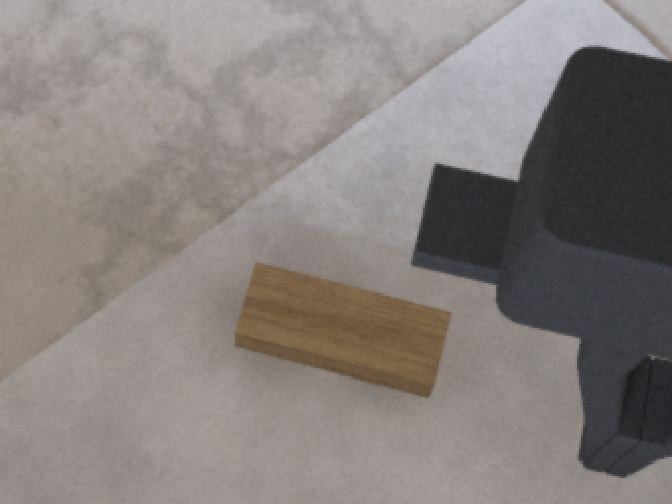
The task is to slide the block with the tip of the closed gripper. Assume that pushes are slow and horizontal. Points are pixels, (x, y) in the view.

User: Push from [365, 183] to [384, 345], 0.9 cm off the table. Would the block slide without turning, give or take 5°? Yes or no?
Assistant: No
